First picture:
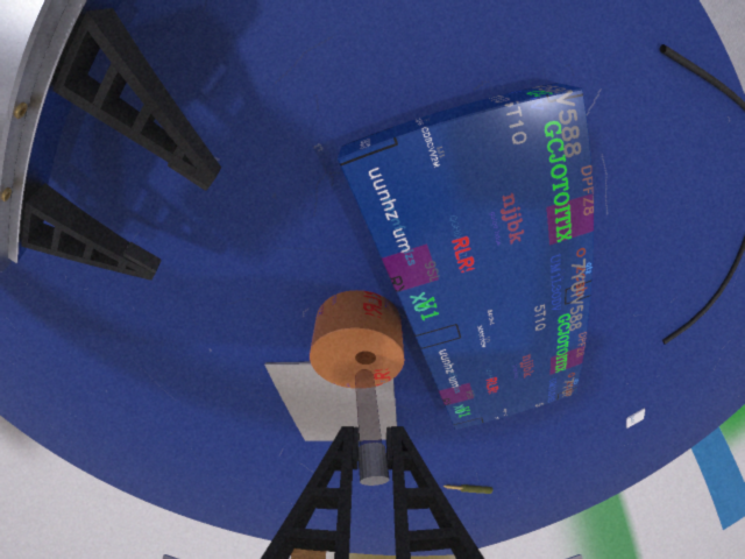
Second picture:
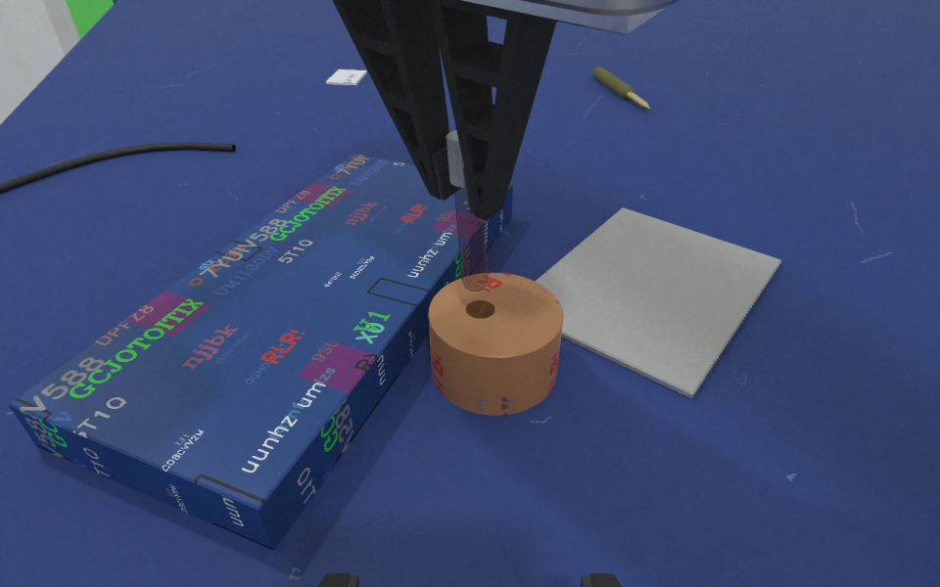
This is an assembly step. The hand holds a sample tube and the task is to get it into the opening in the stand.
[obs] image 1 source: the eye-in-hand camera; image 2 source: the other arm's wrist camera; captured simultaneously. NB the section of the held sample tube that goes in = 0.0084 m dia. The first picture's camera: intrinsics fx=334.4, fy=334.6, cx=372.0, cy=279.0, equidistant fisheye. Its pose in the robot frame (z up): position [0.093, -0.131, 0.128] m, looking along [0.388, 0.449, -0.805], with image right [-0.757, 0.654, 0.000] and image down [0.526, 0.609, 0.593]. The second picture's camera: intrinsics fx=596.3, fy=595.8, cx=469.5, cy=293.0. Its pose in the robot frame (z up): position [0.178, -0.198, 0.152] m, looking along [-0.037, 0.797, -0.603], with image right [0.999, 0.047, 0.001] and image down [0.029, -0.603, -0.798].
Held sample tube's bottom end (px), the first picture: (363, 371)
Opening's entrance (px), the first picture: (365, 358)
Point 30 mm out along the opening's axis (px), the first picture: (364, 412)
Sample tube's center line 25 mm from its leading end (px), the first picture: (368, 420)
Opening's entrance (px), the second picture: (480, 309)
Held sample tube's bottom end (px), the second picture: (475, 289)
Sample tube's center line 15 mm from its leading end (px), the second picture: (472, 248)
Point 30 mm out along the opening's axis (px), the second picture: (481, 232)
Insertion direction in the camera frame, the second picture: [0.00, 0.80, 0.60]
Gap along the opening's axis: 10.2 mm
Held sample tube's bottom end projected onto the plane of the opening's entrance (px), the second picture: (475, 314)
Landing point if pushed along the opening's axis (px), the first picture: (364, 353)

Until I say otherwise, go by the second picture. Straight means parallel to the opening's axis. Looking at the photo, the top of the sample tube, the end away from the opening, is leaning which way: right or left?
left

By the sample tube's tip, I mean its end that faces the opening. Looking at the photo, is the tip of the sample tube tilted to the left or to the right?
To the right.

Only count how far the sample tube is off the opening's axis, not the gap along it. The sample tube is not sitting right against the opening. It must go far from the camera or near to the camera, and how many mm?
Far from the camera, by 2.6 mm.

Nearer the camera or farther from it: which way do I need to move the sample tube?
Farther from it.

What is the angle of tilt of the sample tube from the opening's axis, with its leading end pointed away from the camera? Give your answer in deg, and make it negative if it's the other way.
-4

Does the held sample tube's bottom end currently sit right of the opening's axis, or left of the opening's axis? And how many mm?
1.6 mm left

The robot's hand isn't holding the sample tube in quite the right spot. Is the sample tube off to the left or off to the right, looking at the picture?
It's off to the left.
